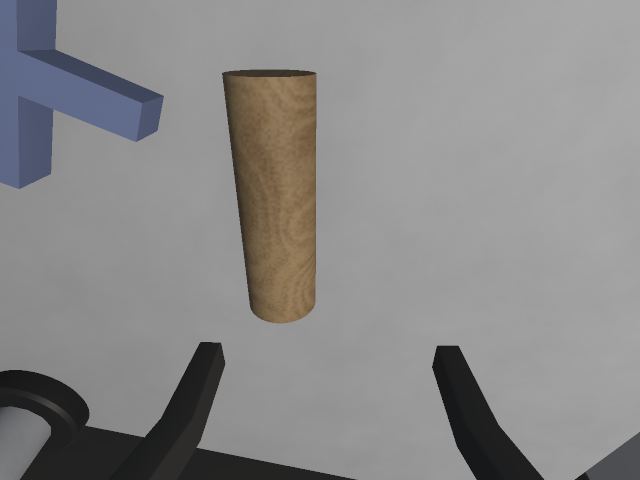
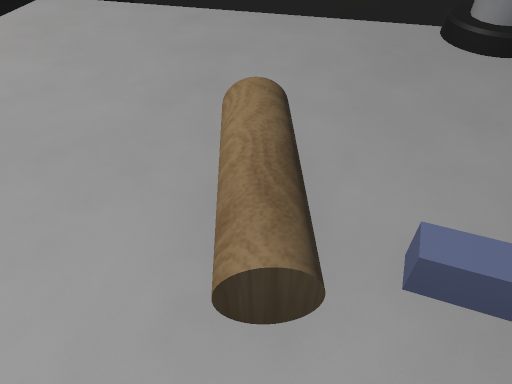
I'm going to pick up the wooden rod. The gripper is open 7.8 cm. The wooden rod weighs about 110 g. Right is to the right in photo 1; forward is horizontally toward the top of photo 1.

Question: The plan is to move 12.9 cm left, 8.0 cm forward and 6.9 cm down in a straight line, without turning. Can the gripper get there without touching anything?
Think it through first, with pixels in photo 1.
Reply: Path of the gripper's tip: [328, 355] to [34, 96]
Height above the table: 10.2 cm to 3.4 cm
Nothing is in the way.
Answer: Yes
